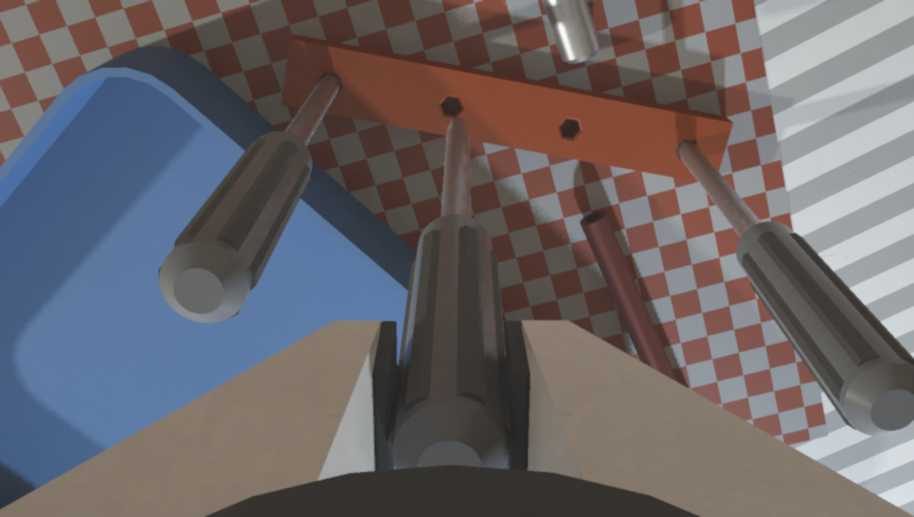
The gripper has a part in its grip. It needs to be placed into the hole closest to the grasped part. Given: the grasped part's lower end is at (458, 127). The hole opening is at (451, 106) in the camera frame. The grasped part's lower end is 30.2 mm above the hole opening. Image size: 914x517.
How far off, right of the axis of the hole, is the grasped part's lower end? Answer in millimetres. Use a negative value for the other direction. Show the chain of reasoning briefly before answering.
Tip at (458, 127), hole at (451, 106)
Gap along the axis ≈ 30.2 mm
Pushed straight in, it lands at (458, 102)
Its miss has a component of 7.7 px right
Scale that way ≈ 3.37 px/mm
Offset = 7.7 / 3.37 = 2.3 mm
Answer: 2.3

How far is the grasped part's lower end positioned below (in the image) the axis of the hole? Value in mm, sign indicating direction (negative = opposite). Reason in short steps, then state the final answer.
Tip at (458, 127), hole at (451, 106)
Gap along the axis ≈ 30.2 mm
Pushed straight in, it lands at (458, 102)
Its miss has a component of 4.4 px up in the image
Scale that way ≈ 3.32 px/mm
Offset = 4.4 / 3.32 = 1.3 mm
Answer: -1.3

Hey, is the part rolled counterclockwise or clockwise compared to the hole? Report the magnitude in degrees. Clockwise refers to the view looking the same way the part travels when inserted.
counterclockwise, 11°
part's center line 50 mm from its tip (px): (456, 185)
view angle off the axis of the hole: 13°
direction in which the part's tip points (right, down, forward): [0.00, -0.37, 0.93]
